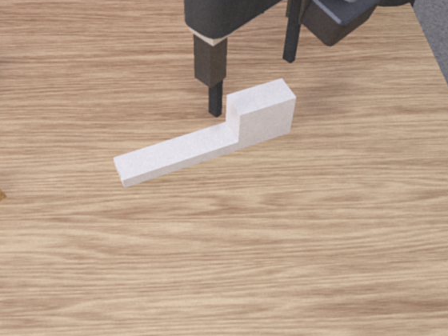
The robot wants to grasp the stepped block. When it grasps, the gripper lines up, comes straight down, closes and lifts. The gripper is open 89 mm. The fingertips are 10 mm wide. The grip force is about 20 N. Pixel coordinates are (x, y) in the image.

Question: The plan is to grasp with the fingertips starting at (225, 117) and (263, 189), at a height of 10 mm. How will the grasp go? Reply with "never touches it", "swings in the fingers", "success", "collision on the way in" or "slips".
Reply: success
